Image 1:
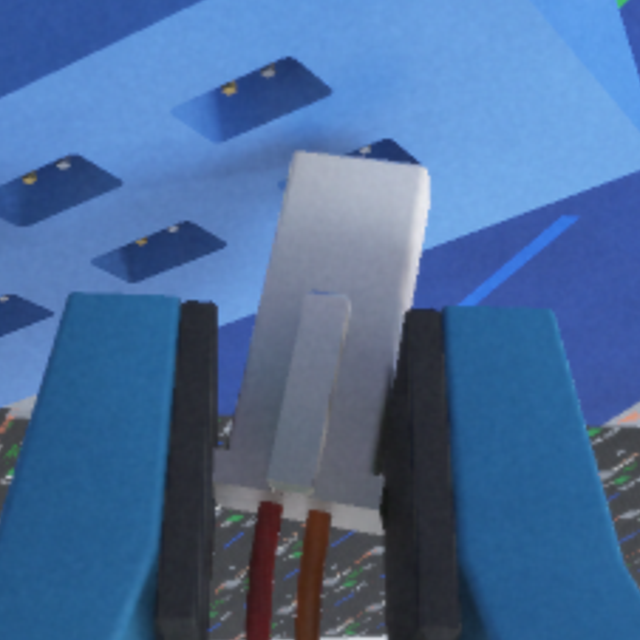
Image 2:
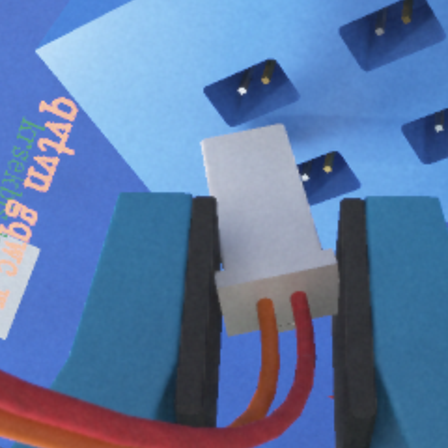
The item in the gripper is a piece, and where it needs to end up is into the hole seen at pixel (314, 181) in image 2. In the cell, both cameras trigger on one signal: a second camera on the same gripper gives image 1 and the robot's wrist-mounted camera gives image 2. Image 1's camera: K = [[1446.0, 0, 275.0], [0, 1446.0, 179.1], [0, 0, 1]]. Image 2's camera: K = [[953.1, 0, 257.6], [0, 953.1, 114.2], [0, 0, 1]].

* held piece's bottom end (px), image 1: (362, 174)
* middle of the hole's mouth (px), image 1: (251, 101)
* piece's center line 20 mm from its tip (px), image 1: (304, 462)
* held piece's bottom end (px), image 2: (245, 150)
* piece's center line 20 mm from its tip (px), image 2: (276, 278)
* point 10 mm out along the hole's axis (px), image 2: (301, 243)
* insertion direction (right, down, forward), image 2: [0.18, -0.58, 0.79]
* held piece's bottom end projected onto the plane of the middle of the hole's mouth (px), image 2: (250, 133)
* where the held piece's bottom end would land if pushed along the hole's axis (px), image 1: (356, 136)
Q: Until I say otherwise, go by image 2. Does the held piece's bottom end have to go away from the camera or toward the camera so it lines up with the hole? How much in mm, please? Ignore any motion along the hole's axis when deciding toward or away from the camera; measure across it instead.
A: away, 4 mm
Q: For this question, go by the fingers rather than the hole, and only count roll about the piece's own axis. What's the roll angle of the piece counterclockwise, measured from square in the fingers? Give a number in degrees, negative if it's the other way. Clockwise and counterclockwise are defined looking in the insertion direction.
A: 8
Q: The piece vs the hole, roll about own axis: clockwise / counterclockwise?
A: clockwise
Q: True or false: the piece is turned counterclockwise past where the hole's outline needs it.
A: False
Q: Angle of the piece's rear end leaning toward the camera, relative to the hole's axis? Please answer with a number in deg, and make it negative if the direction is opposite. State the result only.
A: 7
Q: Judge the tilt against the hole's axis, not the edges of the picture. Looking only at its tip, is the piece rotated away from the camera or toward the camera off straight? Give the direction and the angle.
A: Away from the camera, 7°
